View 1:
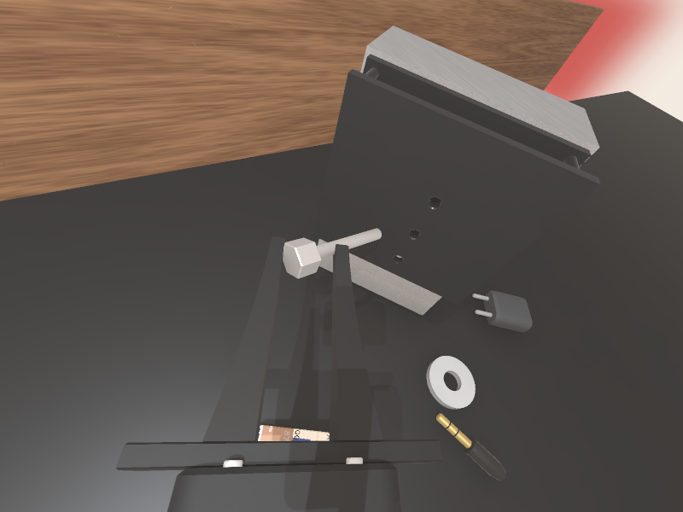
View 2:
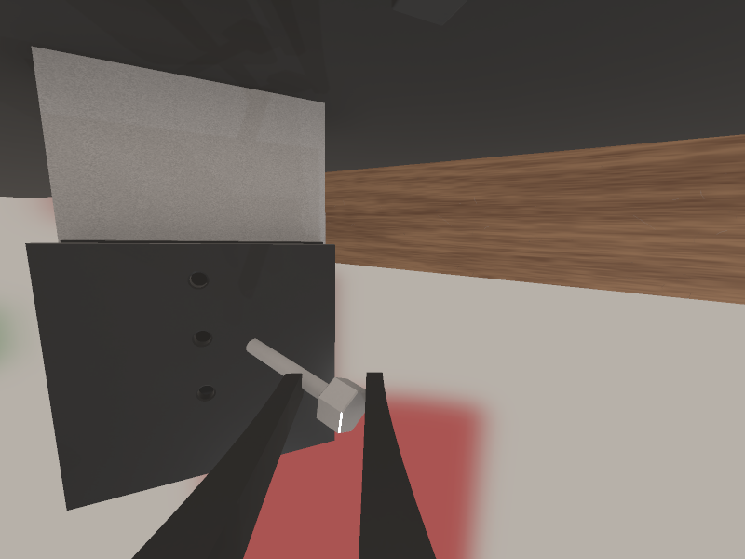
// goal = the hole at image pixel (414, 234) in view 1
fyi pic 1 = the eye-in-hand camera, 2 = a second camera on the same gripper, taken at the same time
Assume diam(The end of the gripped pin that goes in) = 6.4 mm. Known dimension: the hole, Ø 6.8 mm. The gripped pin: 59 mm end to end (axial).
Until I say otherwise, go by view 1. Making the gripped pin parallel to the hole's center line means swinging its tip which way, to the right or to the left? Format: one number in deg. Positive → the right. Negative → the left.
-30
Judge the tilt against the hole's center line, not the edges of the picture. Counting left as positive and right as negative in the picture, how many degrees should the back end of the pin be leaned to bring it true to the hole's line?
-30°
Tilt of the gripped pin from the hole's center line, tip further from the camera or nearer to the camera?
Further
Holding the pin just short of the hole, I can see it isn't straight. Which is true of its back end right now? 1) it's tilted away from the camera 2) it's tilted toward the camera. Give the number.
2
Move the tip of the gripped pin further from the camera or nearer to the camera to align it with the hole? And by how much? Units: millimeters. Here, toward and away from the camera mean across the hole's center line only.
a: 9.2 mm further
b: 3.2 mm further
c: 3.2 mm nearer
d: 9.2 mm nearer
b
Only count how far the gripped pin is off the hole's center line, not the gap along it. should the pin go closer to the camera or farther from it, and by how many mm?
farther from the camera, 3.2 mm
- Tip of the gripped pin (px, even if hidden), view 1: [378, 233]
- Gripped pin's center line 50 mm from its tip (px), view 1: [307, 255]
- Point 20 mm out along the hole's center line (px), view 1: [406, 257]
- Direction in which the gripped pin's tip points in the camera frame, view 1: [0.73, -0.26, 0.64]
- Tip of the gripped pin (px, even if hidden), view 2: [251, 344]
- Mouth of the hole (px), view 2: [202, 338]
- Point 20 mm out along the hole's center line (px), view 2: [197, 354]
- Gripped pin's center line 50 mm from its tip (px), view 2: [334, 399]
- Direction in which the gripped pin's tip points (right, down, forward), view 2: [-0.81, -0.29, 0.51]
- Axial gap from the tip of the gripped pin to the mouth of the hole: 12.9 mm
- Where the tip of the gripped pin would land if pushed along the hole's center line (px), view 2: [250, 335]
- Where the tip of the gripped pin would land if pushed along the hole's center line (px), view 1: [384, 219]
